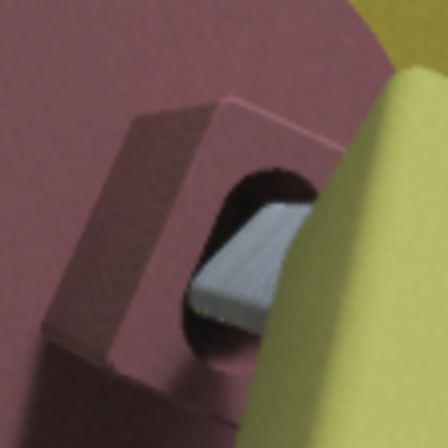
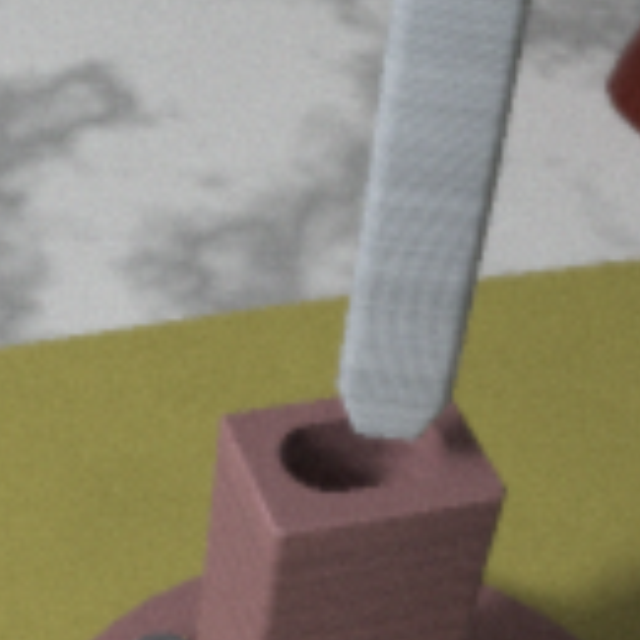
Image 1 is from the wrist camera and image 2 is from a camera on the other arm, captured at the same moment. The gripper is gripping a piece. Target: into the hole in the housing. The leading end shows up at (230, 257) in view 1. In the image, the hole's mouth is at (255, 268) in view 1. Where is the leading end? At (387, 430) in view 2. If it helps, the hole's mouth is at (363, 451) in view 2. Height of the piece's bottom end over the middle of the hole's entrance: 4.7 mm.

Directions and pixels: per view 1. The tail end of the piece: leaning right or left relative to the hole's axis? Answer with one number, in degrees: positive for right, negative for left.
0
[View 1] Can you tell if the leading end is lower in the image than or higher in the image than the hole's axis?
Higher
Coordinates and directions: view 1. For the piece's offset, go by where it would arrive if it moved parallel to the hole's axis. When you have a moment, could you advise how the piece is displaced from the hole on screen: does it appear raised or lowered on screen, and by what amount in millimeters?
Raised, 1 mm
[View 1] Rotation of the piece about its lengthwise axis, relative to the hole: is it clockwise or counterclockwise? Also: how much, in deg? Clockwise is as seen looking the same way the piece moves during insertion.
22 degrees clockwise
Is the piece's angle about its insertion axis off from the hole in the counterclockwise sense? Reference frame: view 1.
No.
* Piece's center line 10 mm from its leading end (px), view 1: (260, 262)
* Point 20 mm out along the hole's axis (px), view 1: (319, 281)
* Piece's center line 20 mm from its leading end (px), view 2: (426, 215)
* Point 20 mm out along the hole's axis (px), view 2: (398, 246)
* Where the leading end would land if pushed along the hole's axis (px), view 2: (378, 475)
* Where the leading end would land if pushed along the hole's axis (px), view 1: (217, 255)
